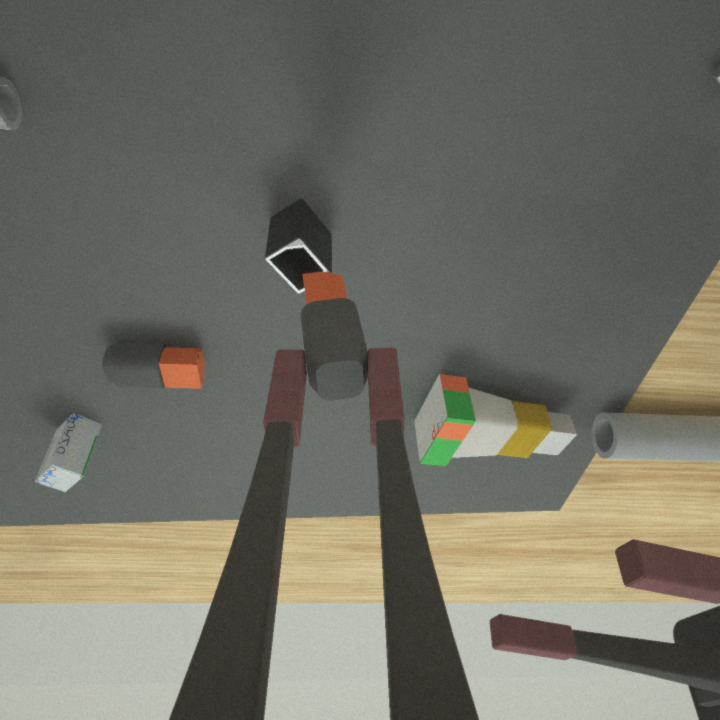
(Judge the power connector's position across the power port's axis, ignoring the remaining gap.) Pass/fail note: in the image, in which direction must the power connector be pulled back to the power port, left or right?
Left
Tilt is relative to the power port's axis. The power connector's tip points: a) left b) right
a
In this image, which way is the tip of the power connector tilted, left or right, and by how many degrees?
Left, 6.0 degrees
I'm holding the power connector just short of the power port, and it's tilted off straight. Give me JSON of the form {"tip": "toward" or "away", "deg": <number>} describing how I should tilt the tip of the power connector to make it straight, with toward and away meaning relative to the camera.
{"tip": "toward", "deg": 5.1}
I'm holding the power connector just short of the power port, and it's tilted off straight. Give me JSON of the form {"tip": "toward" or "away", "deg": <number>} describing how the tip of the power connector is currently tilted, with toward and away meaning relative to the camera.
{"tip": "away", "deg": 5.1}
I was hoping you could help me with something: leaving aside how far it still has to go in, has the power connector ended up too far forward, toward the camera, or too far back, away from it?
forward
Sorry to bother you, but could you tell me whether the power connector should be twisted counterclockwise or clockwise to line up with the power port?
Counterclockwise
